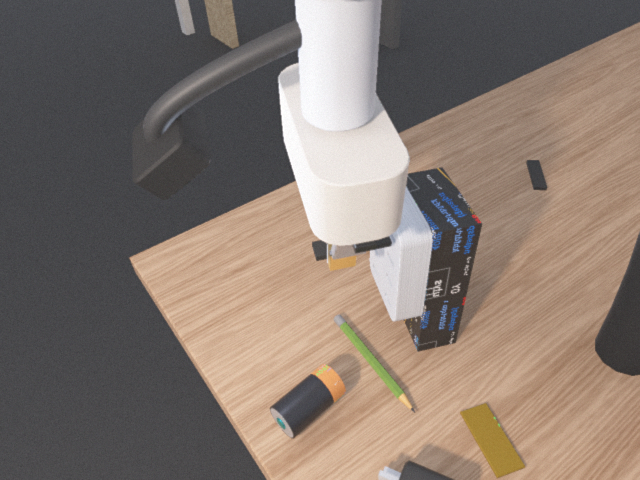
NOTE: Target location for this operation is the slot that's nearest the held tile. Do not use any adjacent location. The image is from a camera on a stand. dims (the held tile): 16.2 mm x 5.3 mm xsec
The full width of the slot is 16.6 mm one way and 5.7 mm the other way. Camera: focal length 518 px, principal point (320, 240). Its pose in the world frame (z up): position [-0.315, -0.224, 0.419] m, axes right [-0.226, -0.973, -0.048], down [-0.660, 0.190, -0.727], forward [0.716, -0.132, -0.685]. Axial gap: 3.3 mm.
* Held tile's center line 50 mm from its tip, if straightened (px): (328, 248)

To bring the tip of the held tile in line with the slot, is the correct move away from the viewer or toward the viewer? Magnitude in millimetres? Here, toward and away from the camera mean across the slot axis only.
Can't tell exactly from this view: somewhere between 6 mm toward and 7 mm away. A closer look or another angle would help.

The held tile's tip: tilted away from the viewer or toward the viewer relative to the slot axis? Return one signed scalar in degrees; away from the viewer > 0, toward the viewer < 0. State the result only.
0

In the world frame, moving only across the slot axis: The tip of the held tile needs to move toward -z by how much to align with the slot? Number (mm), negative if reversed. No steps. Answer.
1
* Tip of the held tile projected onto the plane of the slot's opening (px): (392, 236)
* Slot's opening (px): (391, 236)

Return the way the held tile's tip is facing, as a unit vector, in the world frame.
[0.00, -1.00, 0.00]
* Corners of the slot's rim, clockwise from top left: (388, 227), (395, 240), (395, 245), (388, 232)

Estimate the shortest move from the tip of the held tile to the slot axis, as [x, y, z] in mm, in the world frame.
[1.3, 0.0, -1.4]
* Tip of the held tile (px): (388, 236)
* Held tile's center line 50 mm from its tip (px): (328, 248)
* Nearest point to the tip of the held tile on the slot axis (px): (388, 237)
